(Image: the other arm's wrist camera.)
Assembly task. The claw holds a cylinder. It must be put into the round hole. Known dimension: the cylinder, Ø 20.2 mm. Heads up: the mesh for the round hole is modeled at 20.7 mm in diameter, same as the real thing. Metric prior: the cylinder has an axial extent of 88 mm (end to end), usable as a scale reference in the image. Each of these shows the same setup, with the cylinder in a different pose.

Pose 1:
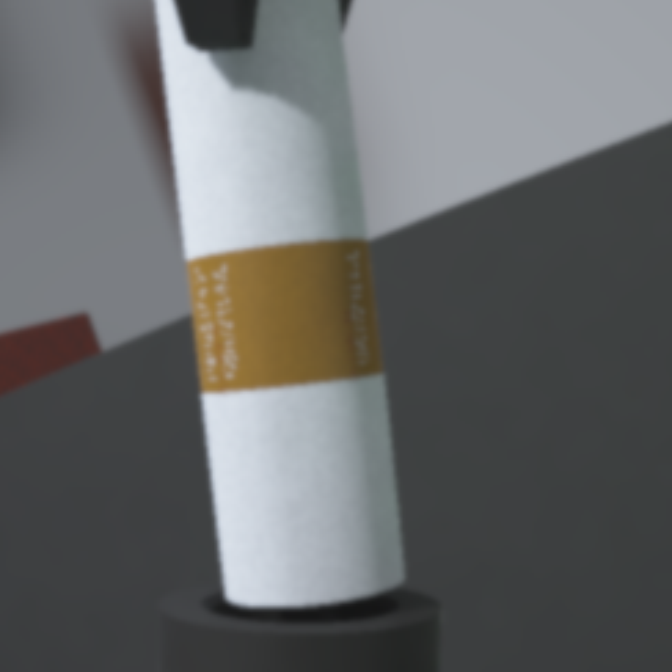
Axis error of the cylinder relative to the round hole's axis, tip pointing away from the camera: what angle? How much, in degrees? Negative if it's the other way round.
1
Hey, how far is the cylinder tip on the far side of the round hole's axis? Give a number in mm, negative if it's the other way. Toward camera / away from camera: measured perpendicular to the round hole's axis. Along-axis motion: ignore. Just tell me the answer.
0.6
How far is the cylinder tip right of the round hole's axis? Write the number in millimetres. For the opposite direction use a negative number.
1.8
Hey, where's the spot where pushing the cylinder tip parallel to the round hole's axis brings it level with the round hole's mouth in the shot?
[315, 602]
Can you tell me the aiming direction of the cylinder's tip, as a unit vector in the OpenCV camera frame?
[0.12, 0.99, 0.12]

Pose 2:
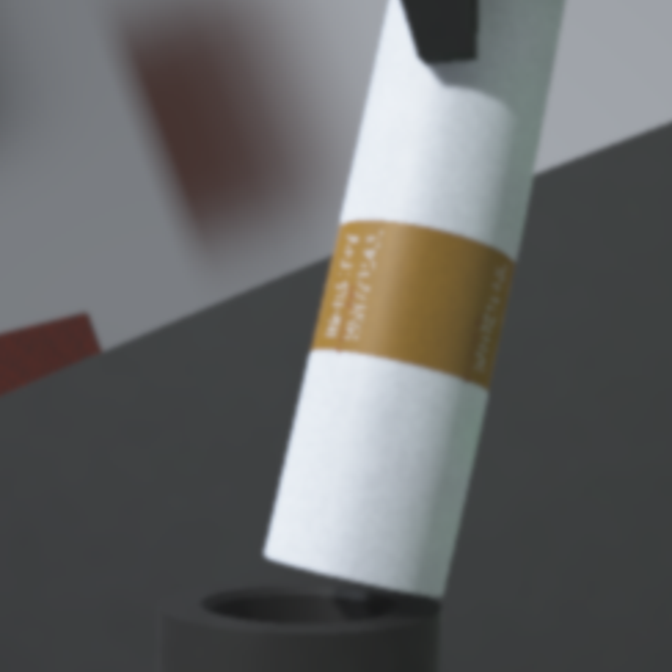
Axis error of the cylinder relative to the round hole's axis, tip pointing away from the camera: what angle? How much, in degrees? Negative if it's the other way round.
-7
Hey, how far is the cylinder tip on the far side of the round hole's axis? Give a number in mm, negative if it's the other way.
-1.8
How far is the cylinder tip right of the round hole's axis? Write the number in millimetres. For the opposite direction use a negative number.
6.0
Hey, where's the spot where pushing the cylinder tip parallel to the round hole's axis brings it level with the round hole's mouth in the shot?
[352, 607]
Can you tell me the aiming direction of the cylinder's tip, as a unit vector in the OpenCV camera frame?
[-0.22, 0.97, 0.01]

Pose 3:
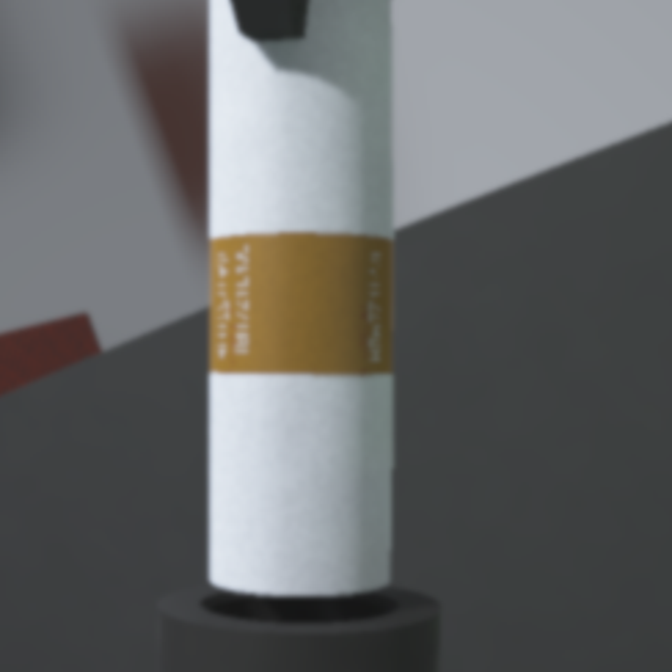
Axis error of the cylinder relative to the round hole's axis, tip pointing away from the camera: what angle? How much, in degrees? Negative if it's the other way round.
0
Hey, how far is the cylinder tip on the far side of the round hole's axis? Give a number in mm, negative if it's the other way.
0.0
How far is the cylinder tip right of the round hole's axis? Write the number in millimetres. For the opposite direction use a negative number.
0.0
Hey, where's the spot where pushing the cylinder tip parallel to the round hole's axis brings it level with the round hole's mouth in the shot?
[299, 603]
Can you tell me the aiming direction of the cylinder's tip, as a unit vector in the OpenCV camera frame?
[0.00, 0.99, 0.12]

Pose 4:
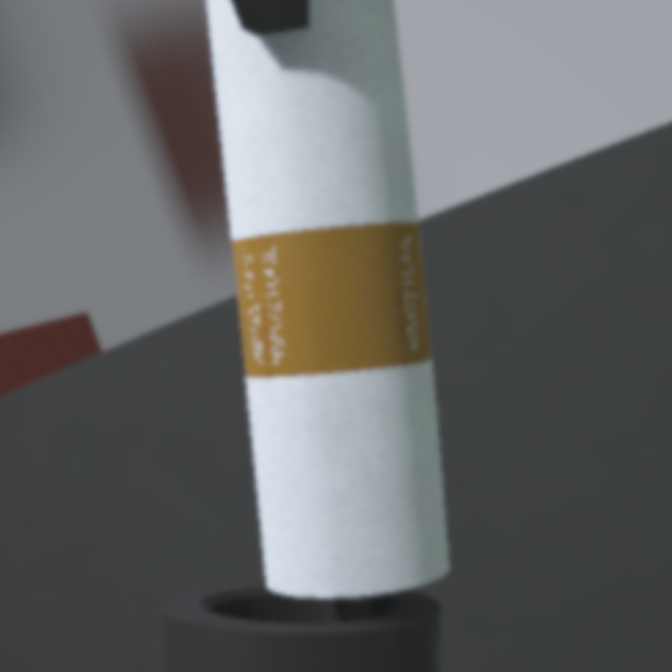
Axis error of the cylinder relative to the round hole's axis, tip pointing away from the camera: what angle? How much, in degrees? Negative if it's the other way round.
2
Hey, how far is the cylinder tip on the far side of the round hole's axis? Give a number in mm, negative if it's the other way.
-1.9
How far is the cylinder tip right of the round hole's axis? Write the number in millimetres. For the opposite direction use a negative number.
6.5
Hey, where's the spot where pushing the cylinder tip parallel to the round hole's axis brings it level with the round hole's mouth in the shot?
[357, 607]
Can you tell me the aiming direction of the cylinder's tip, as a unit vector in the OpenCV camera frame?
[0.10, 0.98, 0.15]

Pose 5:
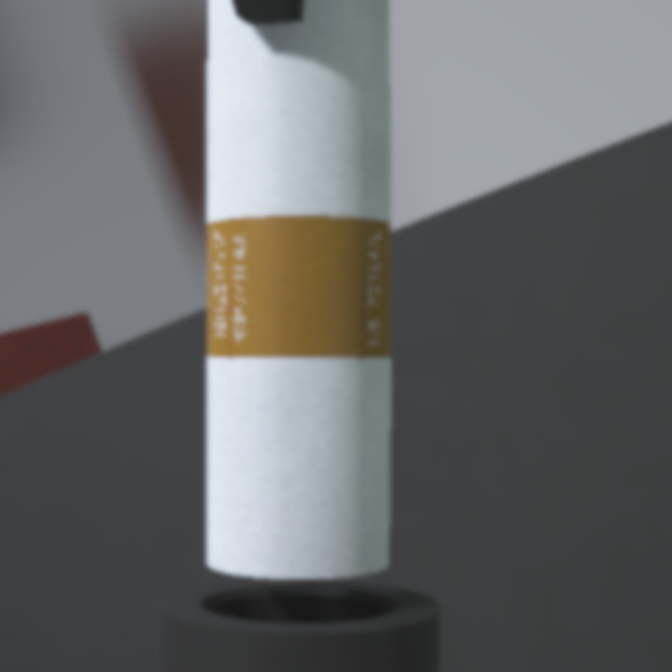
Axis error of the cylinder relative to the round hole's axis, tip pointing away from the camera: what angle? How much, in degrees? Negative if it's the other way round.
0
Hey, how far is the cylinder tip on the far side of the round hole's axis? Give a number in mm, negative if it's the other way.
0.1
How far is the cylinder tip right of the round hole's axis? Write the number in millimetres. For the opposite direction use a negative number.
-0.2
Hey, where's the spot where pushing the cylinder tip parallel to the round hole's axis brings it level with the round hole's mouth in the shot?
[297, 603]
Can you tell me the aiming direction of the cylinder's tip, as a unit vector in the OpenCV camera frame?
[0.00, 0.99, 0.12]

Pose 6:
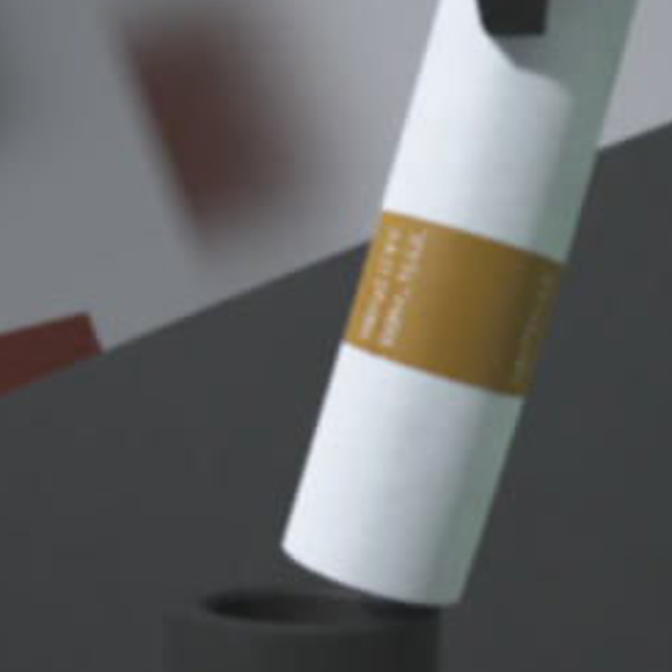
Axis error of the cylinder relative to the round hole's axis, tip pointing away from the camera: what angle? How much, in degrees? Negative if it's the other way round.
4
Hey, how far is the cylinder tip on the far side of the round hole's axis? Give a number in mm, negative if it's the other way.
-2.9
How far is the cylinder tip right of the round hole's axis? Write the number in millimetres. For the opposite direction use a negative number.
8.0
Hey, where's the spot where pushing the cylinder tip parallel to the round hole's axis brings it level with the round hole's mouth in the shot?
[371, 609]
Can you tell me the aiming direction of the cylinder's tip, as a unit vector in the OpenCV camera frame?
[-0.27, 0.94, 0.21]

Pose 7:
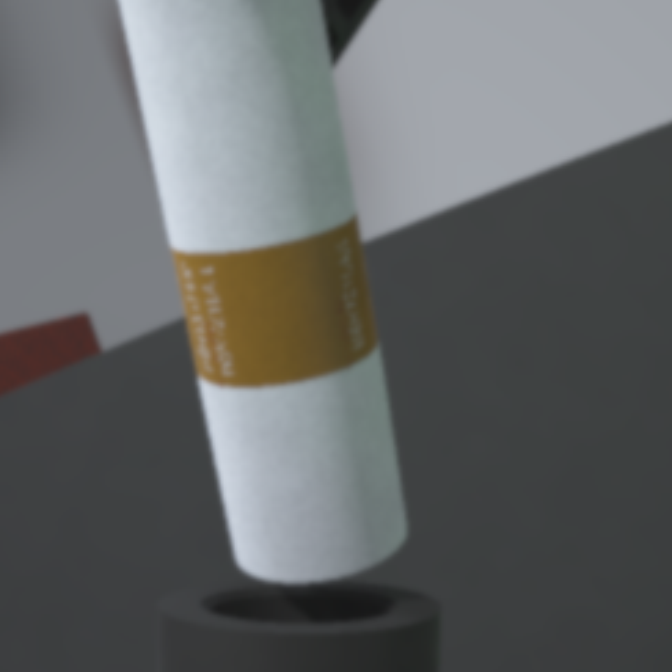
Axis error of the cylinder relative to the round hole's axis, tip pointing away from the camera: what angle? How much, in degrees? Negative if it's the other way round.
18
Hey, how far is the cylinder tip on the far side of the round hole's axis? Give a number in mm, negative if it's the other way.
6.5
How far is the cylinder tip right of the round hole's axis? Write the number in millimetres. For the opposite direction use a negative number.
2.4
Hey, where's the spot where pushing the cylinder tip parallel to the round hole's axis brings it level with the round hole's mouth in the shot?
[320, 593]
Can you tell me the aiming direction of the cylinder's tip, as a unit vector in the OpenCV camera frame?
[0.19, 0.90, 0.40]

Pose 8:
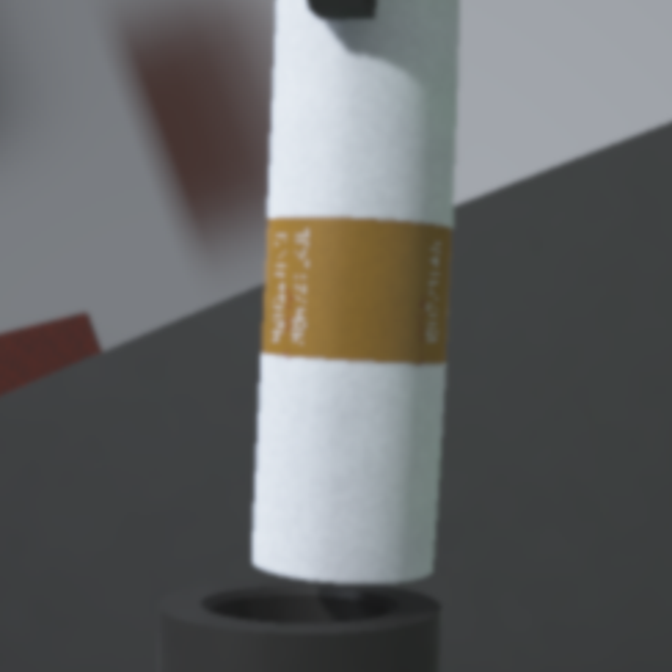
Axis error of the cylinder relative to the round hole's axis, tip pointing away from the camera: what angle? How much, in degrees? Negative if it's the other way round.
2
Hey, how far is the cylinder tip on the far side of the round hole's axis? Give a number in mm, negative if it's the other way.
-0.2
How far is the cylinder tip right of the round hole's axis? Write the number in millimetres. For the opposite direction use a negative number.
4.8
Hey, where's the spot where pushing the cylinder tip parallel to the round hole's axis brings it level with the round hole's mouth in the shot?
[341, 604]
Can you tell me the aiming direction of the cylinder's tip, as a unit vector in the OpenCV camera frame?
[-0.04, 0.99, 0.15]
